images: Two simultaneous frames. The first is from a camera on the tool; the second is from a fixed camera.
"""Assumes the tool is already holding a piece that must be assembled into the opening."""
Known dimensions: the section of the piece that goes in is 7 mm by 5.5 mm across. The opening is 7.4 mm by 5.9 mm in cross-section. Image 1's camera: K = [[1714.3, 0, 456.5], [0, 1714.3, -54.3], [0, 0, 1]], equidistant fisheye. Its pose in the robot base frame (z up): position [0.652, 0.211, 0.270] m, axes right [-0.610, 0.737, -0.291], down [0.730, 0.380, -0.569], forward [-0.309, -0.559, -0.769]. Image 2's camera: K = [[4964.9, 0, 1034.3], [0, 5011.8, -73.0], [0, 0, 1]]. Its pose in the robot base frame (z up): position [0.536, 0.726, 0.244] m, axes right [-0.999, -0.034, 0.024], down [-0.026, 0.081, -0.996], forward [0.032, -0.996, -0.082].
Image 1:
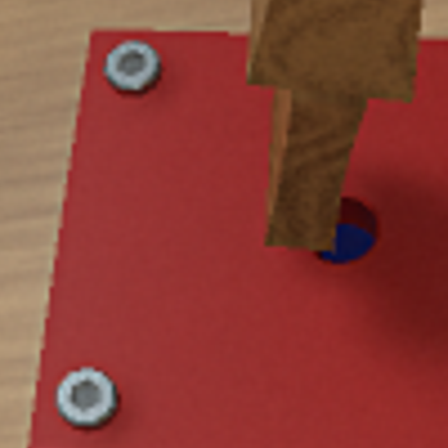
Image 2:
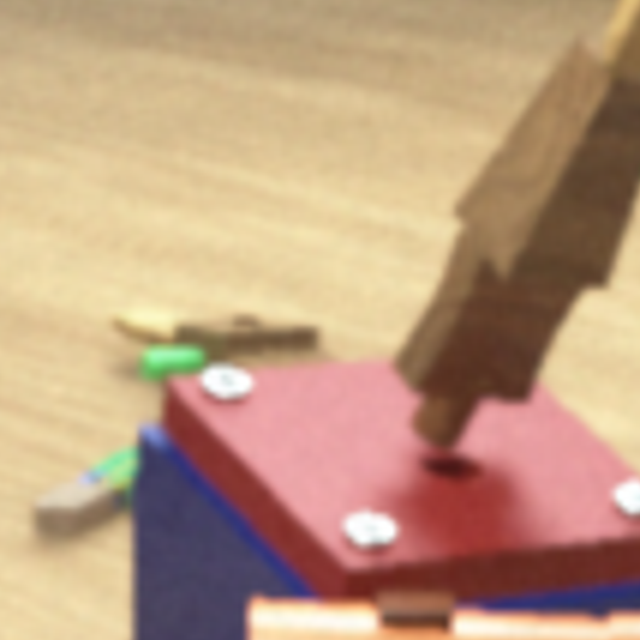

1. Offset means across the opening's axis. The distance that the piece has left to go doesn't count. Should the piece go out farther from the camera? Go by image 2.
No
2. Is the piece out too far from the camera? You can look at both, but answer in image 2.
Yes
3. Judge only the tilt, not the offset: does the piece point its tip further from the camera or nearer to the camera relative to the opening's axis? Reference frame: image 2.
Further
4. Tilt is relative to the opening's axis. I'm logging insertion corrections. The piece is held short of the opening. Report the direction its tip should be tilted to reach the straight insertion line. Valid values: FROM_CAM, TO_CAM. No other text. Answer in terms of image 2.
TO_CAM
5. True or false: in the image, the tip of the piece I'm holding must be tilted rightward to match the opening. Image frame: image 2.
True
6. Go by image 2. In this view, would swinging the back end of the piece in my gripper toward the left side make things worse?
No
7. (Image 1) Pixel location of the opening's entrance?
x=340, y=227
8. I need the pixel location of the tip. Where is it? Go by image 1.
x=291, y=220
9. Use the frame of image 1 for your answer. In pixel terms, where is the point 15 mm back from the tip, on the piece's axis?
x=311, y=122
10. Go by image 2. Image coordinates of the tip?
x=434, y=433
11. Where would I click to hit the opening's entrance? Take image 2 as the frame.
x=452, y=464
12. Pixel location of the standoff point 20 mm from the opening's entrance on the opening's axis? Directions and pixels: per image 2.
x=478, y=317
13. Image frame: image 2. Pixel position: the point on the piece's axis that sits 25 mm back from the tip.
x=518, y=270
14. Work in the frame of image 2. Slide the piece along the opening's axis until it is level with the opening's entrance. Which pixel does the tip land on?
x=431, y=447
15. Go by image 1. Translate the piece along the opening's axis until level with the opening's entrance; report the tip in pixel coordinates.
x=293, y=229
